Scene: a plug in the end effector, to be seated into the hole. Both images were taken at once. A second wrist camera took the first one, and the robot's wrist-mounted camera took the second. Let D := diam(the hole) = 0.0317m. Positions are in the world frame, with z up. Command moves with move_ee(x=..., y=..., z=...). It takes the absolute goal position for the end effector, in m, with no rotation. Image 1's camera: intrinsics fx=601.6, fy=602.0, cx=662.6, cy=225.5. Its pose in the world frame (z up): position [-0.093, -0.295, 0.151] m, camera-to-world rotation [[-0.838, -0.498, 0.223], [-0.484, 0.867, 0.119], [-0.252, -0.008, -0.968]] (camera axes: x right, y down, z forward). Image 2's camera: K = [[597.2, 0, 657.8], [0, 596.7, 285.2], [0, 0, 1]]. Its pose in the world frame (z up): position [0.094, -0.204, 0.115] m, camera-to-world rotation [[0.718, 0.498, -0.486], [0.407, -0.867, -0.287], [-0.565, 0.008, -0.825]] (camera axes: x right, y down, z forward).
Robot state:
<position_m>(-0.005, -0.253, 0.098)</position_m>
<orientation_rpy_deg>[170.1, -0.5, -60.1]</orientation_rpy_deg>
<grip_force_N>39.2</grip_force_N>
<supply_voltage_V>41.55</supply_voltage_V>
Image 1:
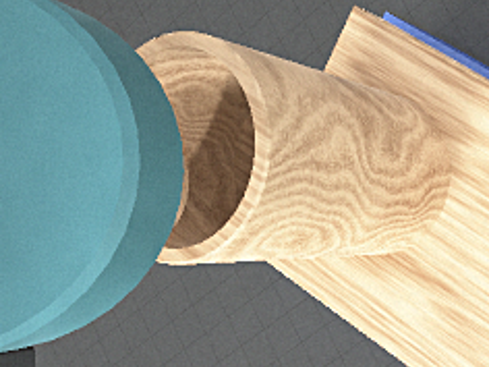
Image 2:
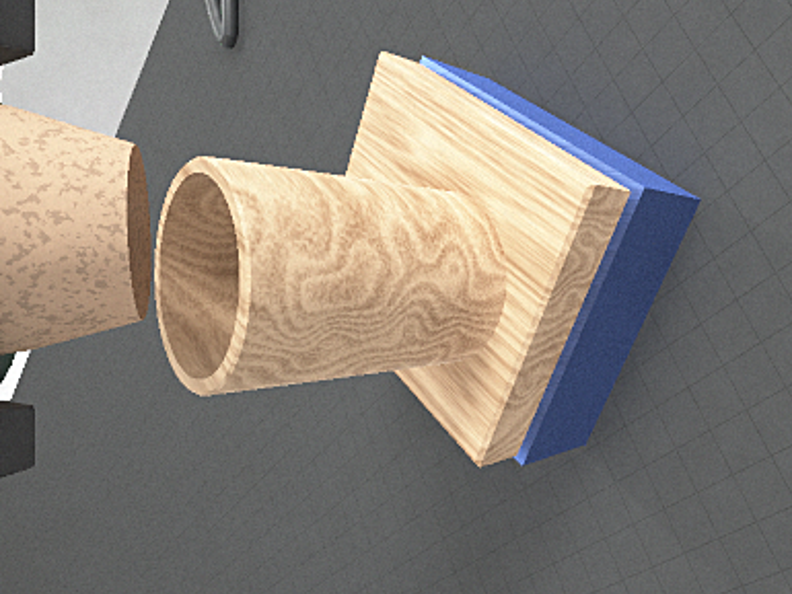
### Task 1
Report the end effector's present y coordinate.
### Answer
-0.253
